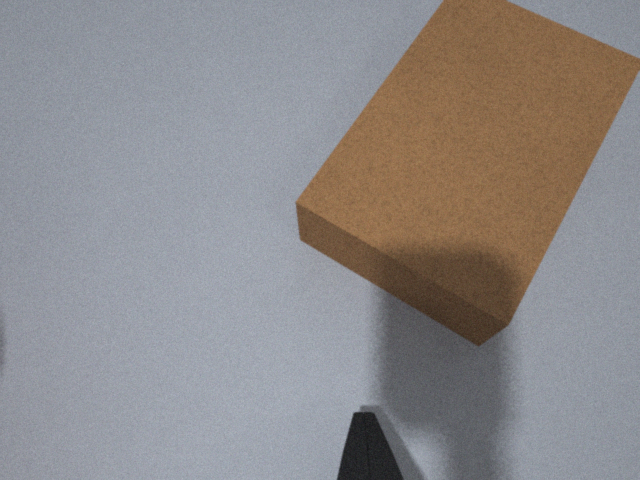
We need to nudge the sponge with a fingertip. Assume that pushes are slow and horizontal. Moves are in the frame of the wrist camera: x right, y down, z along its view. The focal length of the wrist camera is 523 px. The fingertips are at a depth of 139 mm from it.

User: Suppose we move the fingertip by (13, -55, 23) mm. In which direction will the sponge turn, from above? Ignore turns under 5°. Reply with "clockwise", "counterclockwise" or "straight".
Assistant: clockwise
